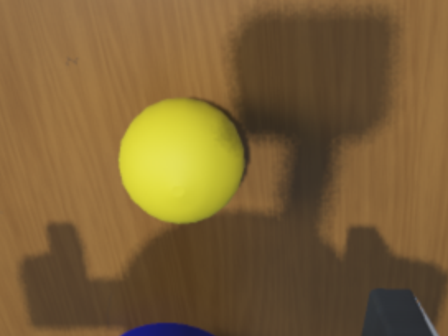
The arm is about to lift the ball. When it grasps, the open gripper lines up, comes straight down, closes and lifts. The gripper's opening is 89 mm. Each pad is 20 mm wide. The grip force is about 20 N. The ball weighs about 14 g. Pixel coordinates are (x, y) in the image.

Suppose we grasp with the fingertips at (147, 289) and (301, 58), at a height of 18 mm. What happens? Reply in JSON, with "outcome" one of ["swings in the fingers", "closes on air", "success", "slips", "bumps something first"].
{"outcome": "success"}
